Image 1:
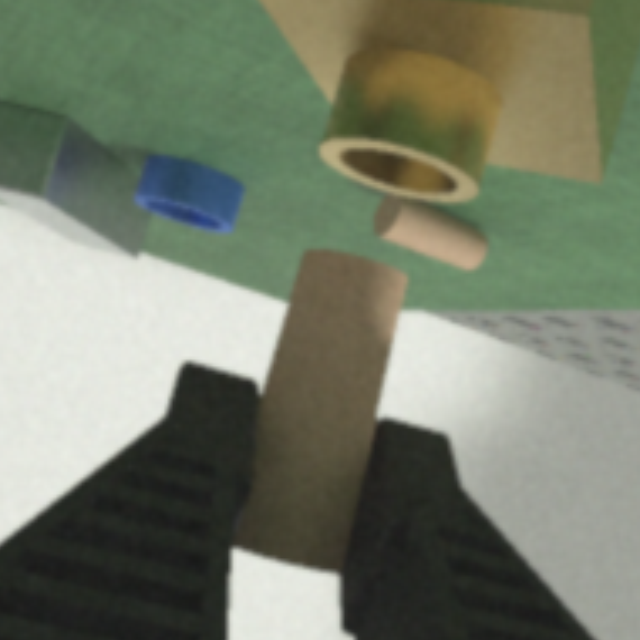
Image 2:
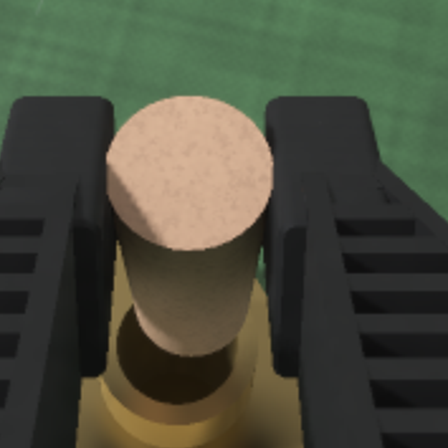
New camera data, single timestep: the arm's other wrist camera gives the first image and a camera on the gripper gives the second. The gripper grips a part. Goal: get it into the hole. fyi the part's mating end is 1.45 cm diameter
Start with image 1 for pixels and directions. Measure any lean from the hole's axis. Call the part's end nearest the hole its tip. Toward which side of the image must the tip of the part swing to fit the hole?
Right

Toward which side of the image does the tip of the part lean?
Left

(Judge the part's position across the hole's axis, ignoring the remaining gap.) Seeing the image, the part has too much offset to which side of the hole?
The left

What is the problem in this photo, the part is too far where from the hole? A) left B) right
A

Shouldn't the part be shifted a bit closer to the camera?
Yes

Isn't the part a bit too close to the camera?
No
